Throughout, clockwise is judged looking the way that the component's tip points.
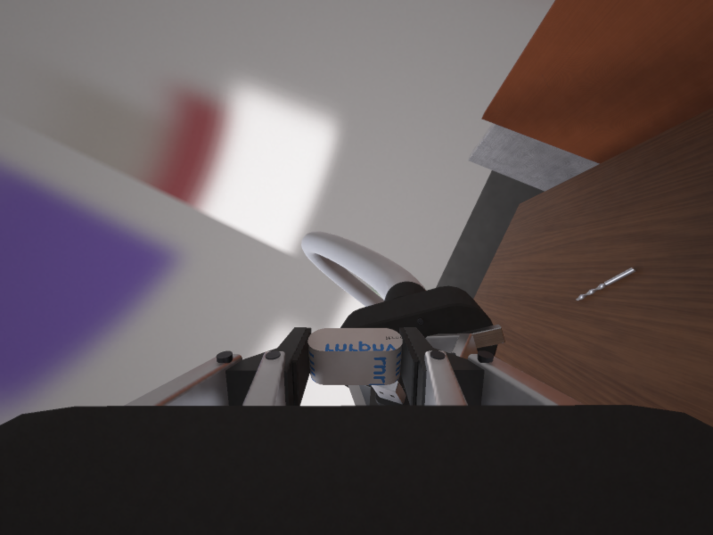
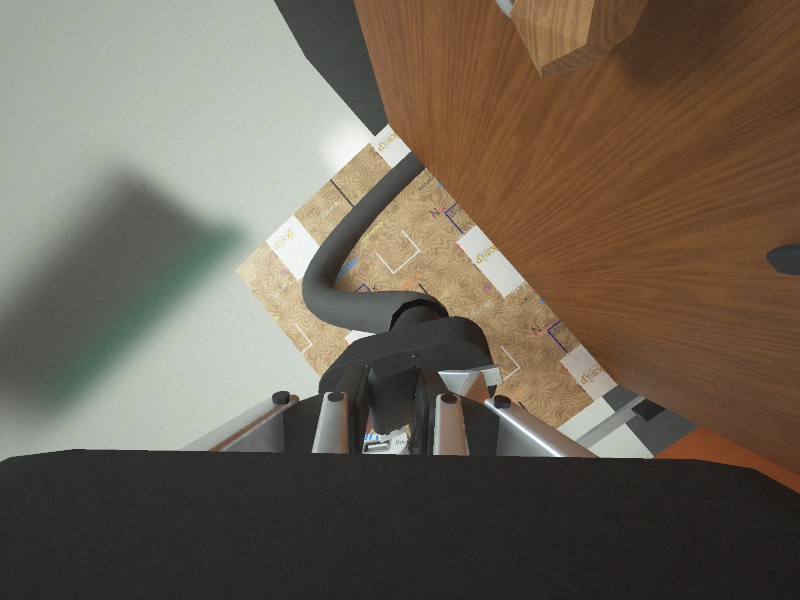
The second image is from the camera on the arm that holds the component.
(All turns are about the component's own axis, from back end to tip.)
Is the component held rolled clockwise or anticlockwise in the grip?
Anticlockwise

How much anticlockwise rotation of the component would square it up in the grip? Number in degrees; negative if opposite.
-25
